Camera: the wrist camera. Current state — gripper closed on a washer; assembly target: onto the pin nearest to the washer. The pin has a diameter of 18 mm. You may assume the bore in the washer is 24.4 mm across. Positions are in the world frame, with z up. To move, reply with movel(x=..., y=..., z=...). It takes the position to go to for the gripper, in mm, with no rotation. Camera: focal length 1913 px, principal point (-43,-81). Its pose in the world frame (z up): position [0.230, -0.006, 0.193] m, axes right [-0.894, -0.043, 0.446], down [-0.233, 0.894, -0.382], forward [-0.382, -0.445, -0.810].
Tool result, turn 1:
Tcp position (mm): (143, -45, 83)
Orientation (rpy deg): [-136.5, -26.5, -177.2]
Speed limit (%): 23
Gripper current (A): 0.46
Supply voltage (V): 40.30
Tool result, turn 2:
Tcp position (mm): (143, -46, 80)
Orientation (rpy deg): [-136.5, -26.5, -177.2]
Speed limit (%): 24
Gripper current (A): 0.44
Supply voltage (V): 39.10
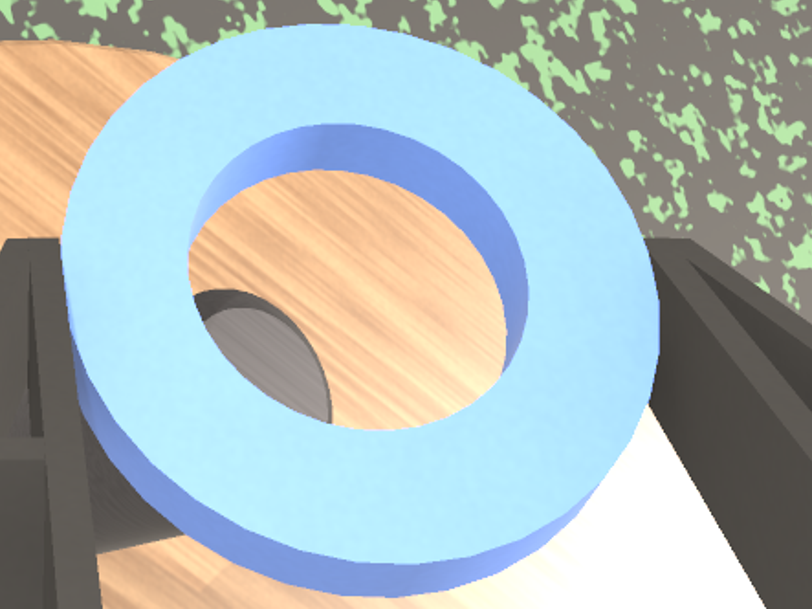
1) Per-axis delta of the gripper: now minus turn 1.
(0, -1, -3)
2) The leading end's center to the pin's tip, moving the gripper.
movel(x=143, y=-42, z=68)
